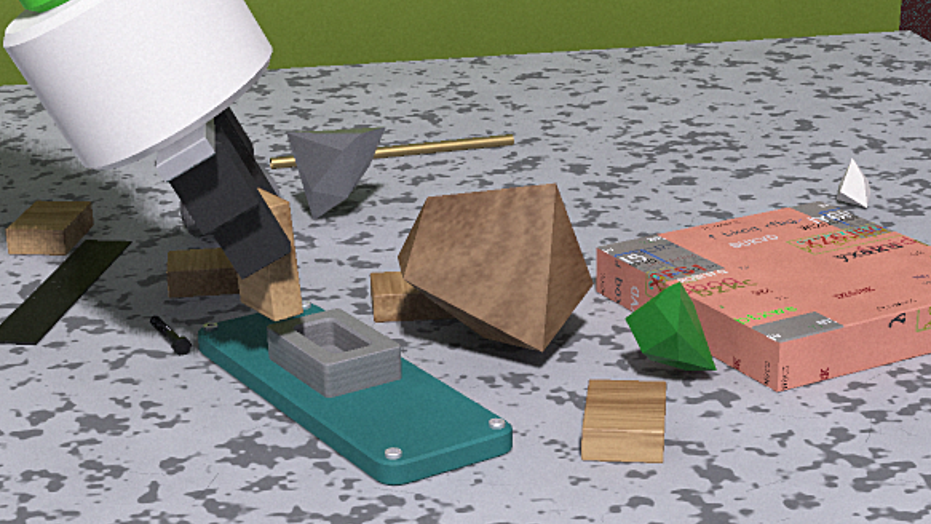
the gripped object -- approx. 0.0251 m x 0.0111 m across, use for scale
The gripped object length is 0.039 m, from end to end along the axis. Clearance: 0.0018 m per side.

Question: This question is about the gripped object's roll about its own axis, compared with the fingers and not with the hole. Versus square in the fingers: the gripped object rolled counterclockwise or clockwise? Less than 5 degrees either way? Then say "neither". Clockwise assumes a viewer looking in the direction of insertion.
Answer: counterclockwise
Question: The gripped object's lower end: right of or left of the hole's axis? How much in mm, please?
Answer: left, 19.7 mm
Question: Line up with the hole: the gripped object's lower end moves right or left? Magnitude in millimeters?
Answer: right, 19.7 mm
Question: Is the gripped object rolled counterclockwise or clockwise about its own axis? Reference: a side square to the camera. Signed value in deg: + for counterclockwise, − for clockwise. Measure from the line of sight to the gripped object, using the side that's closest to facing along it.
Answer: 25
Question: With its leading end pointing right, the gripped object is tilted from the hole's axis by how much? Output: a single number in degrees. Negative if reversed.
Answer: 4
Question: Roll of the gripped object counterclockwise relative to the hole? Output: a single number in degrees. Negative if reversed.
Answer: 1
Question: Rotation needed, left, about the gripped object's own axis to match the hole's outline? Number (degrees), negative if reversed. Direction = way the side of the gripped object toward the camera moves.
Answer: 1
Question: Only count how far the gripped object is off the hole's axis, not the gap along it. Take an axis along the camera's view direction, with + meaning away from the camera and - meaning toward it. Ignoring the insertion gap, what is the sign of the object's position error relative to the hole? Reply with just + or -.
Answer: +
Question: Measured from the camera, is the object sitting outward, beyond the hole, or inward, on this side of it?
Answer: Outward
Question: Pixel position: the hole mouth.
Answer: (332,335)
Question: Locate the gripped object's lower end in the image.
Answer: (271,308)
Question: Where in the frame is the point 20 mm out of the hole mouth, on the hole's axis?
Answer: (329,278)
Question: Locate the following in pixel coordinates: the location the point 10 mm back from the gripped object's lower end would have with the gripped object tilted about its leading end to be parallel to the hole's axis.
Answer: (270,280)
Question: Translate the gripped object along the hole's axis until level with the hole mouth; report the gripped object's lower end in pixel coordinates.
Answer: (273,330)
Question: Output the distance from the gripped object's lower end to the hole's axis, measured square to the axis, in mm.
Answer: 20.9 mm
